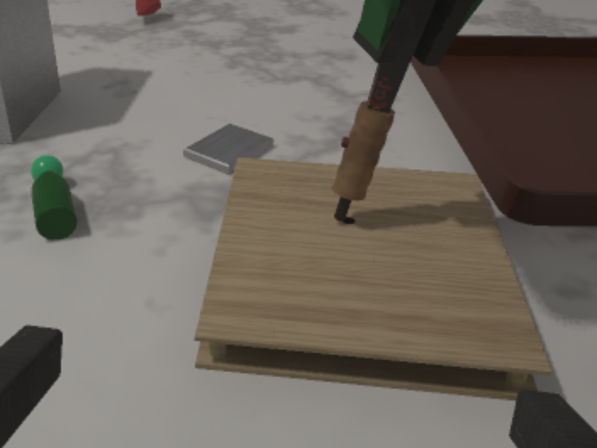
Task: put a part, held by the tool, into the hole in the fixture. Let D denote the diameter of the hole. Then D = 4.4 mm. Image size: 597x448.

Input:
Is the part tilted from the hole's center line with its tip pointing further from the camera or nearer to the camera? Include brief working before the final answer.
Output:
If it were straight, the part would be seen about 57° from end-on
It's seen about 62° from end-on
Its upper end leans 62 - 57 = 5° further from the camera, so its tip points nearer to the camera
So: nearer

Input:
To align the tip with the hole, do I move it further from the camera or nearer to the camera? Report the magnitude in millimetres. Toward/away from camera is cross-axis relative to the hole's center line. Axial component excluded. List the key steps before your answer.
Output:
Tip at [339, 218], hole at [348, 220]
Gap along the axis ≈ 2.1 mm
Pushed straight in, it lands at [338, 223]
Its miss has a component of 4.2 px nearer to the camera
Scale that way ≈ 1.65 px/mm
Offset = 4.2 / 1.65 = 2.5 mm
So: further, 2.5 mm

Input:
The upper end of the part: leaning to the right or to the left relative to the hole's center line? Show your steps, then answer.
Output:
Tip at [339, 218]
50 mm back along its center line: [389, 74]
If it were straight, that would be at [358, 73]
The difference has a component of 31.1 px to the right
At about 3.53 px/mm, that's 31.1 / 3.53 = 8.8 mm
Its upper end leans asin(8.8 / 50) = 10° that way, so its tip points to the left
So: right

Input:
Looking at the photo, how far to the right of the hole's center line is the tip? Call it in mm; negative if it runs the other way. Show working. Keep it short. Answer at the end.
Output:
Tip at [339, 218], hole at [348, 220]
Gap along the axis ≈ 2.1 mm
Pushed straight in, it lands at [338, 223]
Its miss has a component of 9.5 px to the left
Scale that way ≈ 3.03 px/mm
Offset = 9.5 / 3.03 = 3.1 mm
So: -3.1

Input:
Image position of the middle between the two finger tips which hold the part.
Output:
[395, 52]

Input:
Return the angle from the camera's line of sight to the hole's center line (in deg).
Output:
57 degrees
